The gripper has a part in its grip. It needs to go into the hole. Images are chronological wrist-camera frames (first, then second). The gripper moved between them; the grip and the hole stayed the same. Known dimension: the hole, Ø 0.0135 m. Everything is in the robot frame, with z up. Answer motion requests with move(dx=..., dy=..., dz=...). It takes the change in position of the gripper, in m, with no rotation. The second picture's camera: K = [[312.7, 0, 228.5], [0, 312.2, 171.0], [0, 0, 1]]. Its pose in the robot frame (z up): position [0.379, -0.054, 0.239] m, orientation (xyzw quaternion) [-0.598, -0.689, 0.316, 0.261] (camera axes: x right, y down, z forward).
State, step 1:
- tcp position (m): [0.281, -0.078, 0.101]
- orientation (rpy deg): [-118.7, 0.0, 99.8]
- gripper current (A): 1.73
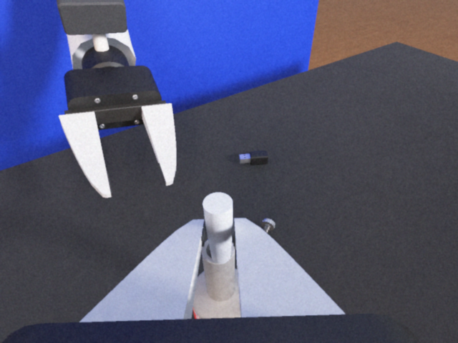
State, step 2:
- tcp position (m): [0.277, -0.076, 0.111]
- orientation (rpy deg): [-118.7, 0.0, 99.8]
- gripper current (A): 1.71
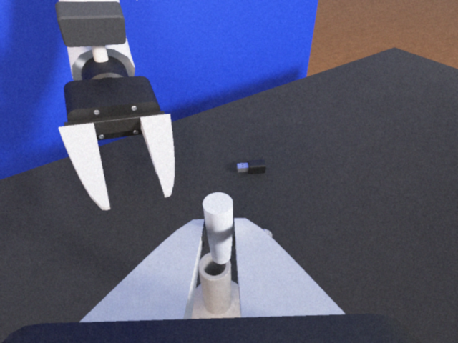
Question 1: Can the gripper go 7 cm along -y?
move(dx=0.000, dy=-0.070, dz=0.000)
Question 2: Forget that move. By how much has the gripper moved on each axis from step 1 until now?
[-0.004, 0.002, 0.010]
